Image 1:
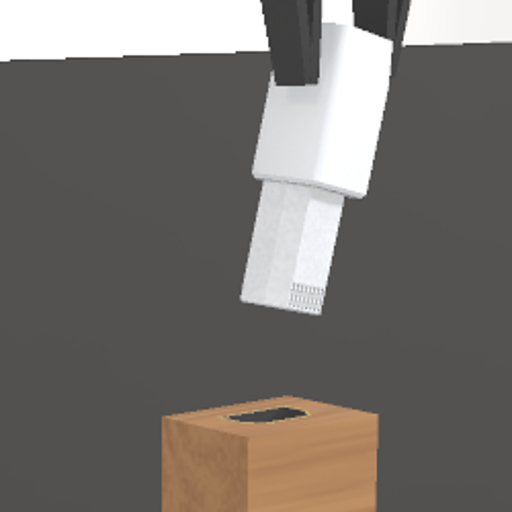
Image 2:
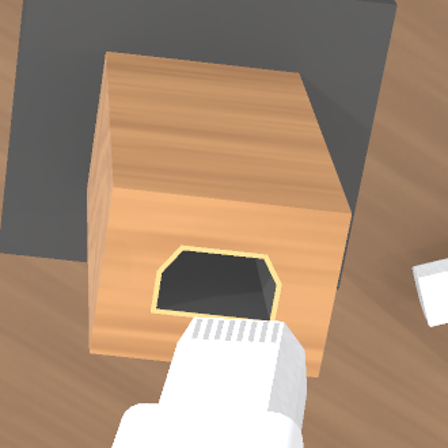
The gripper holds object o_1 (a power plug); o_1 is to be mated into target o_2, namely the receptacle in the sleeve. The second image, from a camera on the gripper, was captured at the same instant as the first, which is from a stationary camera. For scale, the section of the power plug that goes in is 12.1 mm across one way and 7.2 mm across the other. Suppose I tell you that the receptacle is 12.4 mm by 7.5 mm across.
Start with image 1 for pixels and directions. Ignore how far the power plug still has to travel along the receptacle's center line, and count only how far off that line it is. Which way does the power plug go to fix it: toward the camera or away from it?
Away from the camera, 2.4 mm.
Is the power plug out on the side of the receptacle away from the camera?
No
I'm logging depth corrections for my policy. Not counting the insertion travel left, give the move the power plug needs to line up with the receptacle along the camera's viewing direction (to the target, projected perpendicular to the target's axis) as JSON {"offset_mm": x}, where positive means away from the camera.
{"offset_mm": 2.4}
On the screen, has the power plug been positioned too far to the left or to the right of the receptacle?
It has been positioned too far to the right.
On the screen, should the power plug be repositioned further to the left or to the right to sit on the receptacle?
It should be repositioned further to the left.
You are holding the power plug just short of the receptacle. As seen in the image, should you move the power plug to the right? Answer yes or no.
No
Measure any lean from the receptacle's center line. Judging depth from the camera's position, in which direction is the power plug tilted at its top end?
Away from the camera's position
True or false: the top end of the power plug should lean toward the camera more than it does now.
True
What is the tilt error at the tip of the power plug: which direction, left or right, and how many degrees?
Left, 11°
